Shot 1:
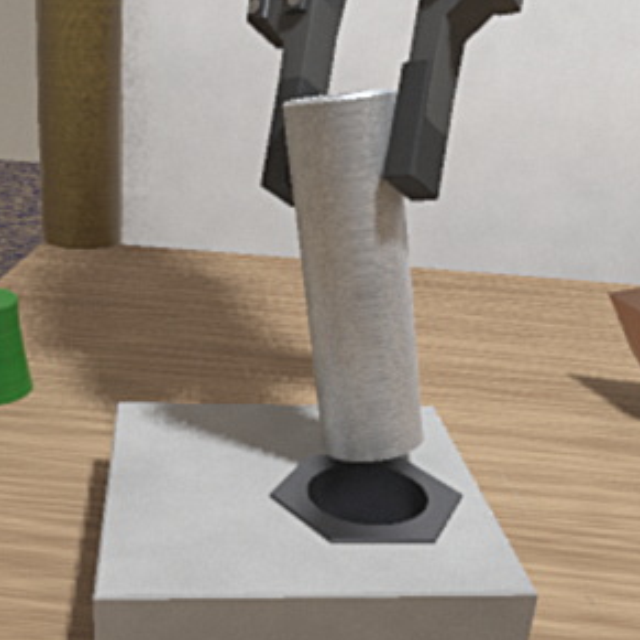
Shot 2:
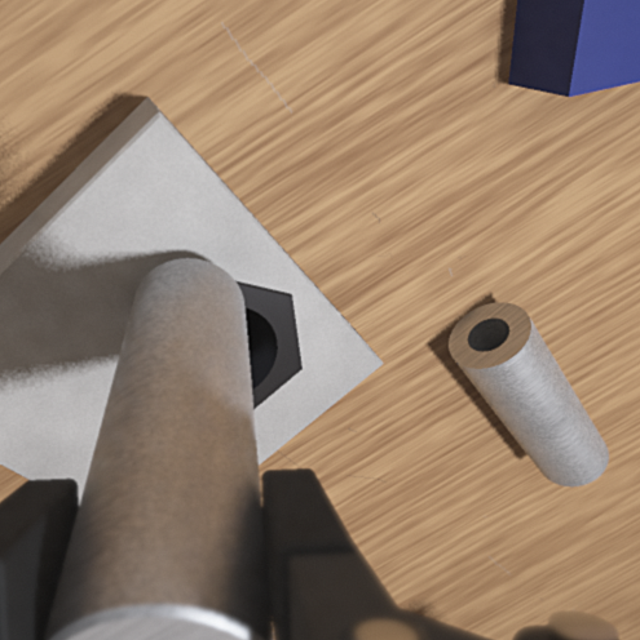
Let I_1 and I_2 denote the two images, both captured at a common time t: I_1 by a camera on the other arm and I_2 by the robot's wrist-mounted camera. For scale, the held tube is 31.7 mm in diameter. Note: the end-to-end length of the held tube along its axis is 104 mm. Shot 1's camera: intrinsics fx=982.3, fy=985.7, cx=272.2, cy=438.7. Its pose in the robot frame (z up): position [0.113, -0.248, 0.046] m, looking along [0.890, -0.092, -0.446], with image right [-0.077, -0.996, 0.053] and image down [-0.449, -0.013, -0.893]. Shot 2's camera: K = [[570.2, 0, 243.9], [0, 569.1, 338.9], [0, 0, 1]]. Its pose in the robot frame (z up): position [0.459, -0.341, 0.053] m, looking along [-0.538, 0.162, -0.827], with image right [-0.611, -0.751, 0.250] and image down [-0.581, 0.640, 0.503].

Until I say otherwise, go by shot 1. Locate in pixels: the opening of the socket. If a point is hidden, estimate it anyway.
[367, 493]
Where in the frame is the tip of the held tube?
[372, 442]
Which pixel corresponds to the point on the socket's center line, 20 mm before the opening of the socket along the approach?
[374, 432]
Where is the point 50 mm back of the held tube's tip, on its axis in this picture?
[357, 285]
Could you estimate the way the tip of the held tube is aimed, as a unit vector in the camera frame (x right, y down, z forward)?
[0.13, 0.93, 0.34]
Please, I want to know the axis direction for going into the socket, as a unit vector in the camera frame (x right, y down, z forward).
[-0.05, 0.89, 0.45]
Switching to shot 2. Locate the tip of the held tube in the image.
[189, 309]
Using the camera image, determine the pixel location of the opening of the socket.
[223, 355]
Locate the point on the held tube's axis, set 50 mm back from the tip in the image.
[180, 421]
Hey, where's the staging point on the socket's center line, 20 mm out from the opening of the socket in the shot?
[238, 392]
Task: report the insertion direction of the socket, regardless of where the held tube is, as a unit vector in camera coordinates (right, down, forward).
[-0.25, -0.50, 0.83]
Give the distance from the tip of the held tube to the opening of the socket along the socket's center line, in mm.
5.3 mm
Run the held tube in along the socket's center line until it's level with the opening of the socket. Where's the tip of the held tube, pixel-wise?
[186, 300]
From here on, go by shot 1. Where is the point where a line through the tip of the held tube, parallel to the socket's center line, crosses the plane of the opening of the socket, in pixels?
[371, 457]
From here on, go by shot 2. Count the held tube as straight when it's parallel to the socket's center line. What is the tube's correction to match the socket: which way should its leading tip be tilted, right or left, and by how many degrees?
Left, 12 degrees
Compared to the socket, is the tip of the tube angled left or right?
Right.
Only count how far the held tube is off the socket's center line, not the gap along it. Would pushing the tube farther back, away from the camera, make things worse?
No
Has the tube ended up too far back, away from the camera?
No
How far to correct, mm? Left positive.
-4.3 mm
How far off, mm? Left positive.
4.3 mm
